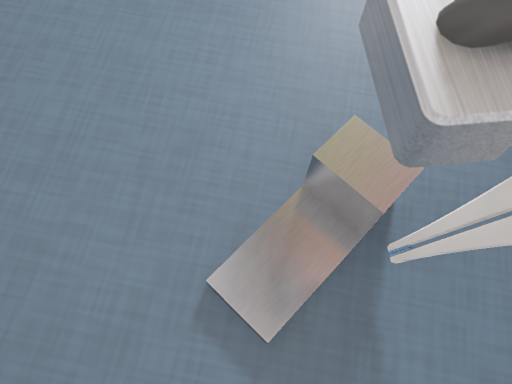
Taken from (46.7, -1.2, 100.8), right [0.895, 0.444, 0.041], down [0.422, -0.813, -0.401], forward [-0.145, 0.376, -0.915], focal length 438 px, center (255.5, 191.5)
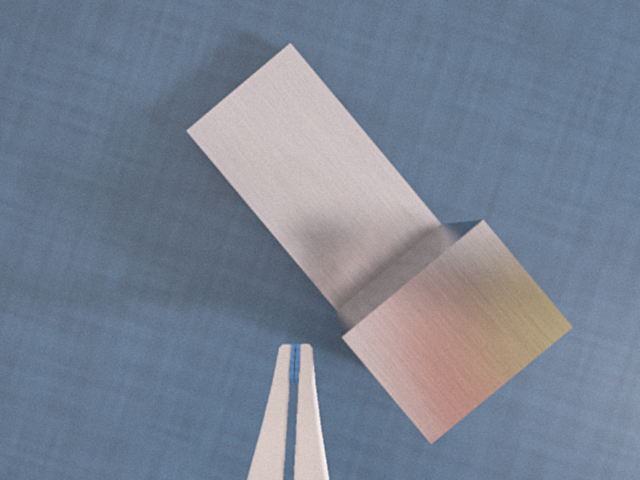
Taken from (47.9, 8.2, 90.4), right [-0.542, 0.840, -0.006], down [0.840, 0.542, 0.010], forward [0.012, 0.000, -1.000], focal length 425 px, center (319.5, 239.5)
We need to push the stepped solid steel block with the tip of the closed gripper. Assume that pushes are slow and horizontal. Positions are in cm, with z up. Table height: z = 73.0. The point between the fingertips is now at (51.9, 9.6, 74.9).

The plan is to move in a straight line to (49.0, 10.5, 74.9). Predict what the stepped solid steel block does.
It slides along with almost no turn.

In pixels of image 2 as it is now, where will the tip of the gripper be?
(359, 295)

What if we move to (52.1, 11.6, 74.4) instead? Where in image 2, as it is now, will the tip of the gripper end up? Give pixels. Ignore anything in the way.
(338, 378)

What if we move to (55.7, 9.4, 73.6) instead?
(242, 416)

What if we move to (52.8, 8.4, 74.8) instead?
(256, 352)

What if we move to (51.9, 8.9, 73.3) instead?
(285, 328)

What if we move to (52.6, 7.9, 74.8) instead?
(247, 339)

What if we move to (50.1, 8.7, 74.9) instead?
(304, 293)

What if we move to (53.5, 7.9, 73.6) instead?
(241, 350)
